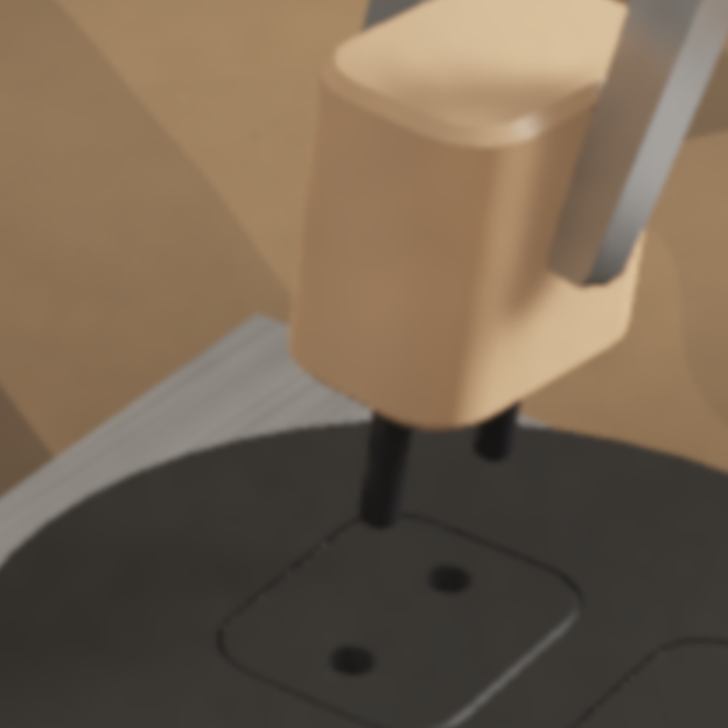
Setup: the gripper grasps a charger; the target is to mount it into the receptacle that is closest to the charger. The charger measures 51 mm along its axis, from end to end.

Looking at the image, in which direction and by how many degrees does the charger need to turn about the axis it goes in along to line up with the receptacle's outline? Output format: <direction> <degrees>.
counterclockwise 7
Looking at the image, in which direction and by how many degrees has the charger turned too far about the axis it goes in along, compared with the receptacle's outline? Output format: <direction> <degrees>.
clockwise 7
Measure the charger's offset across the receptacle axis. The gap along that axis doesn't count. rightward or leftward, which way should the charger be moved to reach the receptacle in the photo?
leftward
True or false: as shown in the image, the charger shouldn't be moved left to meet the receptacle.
False
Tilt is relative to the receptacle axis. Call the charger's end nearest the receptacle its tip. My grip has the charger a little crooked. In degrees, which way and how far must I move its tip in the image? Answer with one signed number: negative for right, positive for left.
-2°
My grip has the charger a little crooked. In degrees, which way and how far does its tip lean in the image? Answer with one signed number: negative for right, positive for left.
2°
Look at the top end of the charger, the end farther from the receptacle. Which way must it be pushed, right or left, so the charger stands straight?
Left
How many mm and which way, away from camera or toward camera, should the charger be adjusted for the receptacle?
5 mm toward the camera.
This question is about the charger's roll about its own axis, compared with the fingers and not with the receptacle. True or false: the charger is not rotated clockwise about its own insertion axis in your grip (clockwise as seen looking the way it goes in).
True
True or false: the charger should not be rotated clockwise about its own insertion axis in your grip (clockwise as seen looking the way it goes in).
False
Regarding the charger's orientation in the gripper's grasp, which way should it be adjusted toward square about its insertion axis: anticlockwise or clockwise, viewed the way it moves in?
Clockwise
